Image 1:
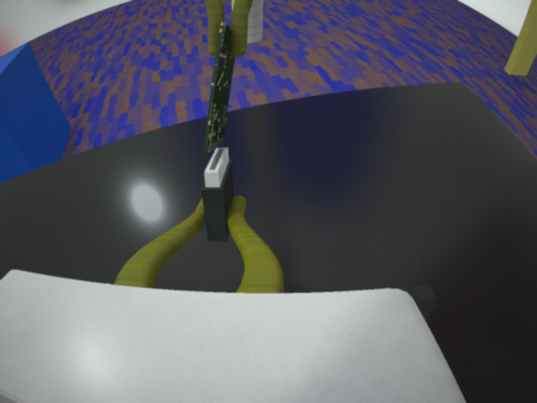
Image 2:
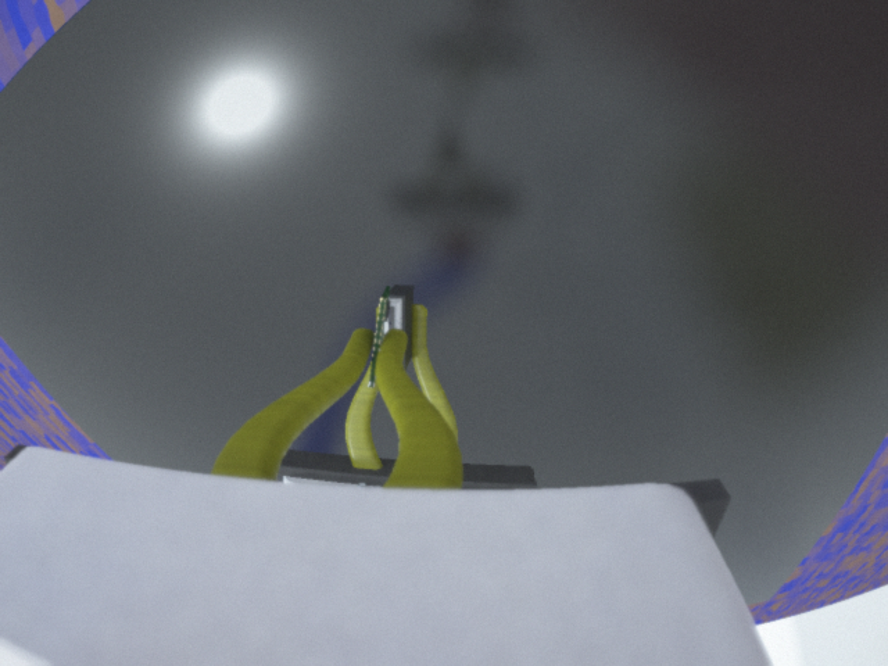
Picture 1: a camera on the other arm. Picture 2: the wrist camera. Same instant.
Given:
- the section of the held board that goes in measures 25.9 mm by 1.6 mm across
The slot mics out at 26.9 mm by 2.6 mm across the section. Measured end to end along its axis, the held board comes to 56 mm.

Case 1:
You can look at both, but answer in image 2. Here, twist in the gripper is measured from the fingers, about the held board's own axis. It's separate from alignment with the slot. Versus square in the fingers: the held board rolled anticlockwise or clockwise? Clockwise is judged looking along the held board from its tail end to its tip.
clockwise

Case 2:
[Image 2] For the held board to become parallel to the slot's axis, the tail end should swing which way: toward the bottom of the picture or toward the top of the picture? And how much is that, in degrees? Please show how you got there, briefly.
Tip at [383, 318]
50 mm back along its center line: [378, 340]
If it were straight, that would be at [351, 356]
The difference has a component of 16.4 px toward the top of the picture
At about 3.23 px/mm, that's 16.4 / 3.23 = 5.1 mm
Its tail end leans asin(5.1 / 50) = 6° that way, so its tip points toward the bottom of the picture
So: down, 6°

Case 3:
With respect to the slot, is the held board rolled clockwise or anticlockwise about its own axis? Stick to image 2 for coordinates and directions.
clockwise

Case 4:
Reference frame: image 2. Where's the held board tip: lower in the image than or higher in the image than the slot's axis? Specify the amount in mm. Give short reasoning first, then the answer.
Tip at [383, 318], slot at [391, 338]
Gap along the axis ≈ 1.8 mm
Pushed straight in, it lands at [384, 317]
Its miss has a component of 21.4 px toward the top of the picture
Scale that way ≈ 2.41 px/mm
Offset = 21.4 / 2.41 = 8.9 mm
So: higher, 8.9 mm

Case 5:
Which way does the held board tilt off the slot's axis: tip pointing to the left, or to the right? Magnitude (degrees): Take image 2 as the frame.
left, 9°
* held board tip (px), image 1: [214, 148]
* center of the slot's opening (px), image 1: [217, 158]
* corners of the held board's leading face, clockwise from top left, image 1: [203, 153], [220, 143], [223, 143], [206, 154]
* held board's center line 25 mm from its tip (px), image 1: [220, 95]
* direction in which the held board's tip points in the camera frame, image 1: [-0.16, 0.91, 0.38]
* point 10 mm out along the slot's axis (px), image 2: [387, 345]
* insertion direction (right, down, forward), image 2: [0.07, -0.26, 0.96]
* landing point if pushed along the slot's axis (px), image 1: [214, 151]
